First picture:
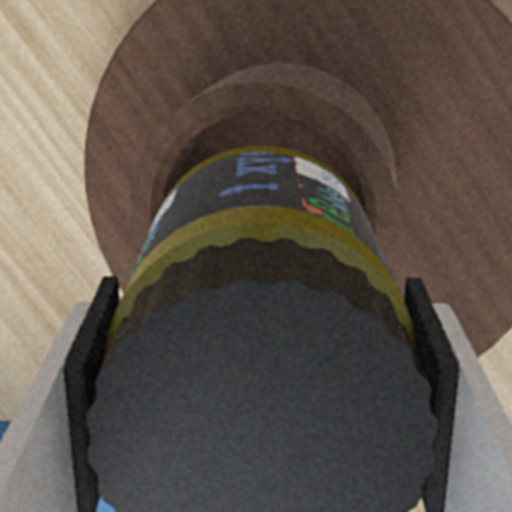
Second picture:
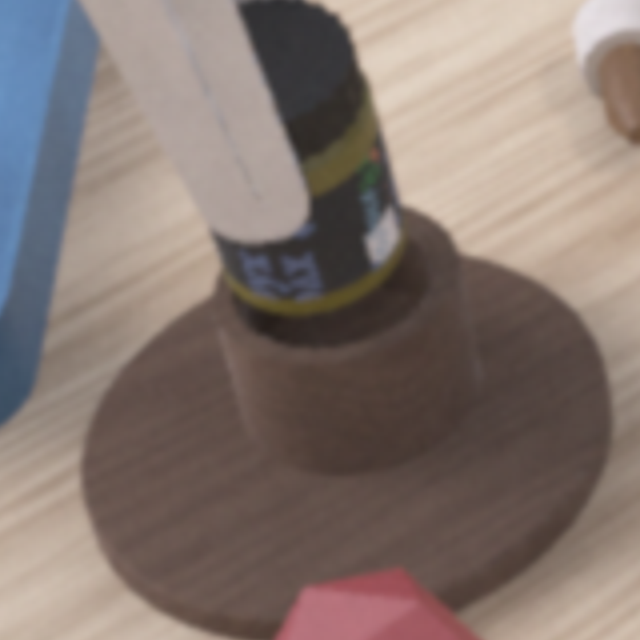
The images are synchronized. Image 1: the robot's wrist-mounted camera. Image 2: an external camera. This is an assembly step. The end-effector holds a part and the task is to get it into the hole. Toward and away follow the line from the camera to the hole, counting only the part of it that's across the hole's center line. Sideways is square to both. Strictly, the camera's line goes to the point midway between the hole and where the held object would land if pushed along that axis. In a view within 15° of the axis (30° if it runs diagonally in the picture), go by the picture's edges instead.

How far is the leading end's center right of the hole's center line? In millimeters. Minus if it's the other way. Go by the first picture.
+2.6
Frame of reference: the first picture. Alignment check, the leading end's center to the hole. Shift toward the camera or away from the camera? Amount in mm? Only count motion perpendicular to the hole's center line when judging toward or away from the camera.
toward, 1.5 mm
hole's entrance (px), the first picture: (260, 217)
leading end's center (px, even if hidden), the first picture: (261, 248)
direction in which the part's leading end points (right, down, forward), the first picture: [-0.01, -0.22, 0.97]
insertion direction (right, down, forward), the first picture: [0.15, -0.21, 0.97]
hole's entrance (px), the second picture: (336, 278)
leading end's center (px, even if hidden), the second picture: (315, 247)
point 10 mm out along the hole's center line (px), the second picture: (327, 242)
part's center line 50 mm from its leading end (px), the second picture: (265, 82)
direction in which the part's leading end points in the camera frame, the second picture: [0.09, 0.69, 0.72]
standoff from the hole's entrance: 10.5 mm
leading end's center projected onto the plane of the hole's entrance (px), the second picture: (324, 284)
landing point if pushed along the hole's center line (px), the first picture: (269, 229)
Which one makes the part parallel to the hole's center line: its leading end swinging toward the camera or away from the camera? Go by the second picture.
toward
